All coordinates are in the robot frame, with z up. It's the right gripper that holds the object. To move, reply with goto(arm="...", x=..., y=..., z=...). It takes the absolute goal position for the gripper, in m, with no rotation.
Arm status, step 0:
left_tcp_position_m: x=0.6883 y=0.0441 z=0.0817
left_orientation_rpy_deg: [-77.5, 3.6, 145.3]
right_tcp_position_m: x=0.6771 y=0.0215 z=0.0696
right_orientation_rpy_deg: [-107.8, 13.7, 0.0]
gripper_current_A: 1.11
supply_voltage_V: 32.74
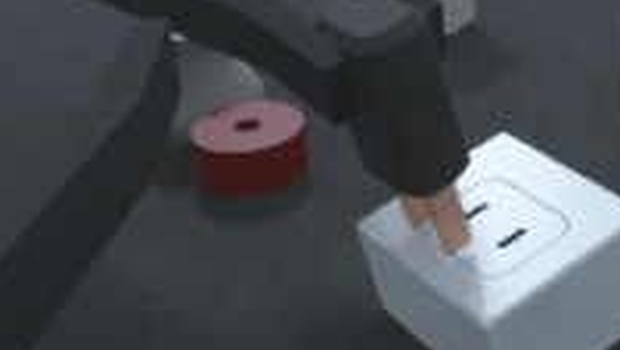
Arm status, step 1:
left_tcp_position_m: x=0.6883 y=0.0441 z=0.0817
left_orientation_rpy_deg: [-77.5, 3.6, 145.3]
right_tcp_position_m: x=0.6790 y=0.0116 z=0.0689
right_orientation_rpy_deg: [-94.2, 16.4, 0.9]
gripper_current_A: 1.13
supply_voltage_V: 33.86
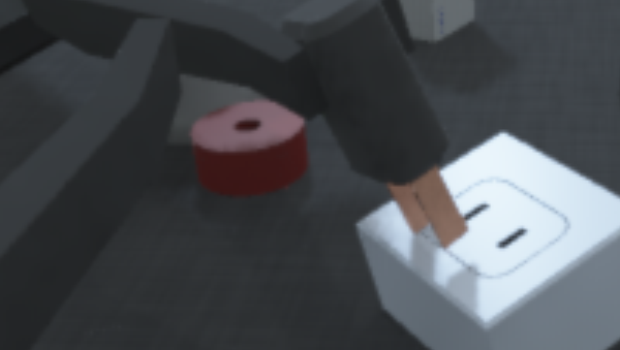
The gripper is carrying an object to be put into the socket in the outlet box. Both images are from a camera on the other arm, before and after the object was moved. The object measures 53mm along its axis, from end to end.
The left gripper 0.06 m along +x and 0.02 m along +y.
goto(arm="left", x=0.7483, y=0.0641, z=0.0817)
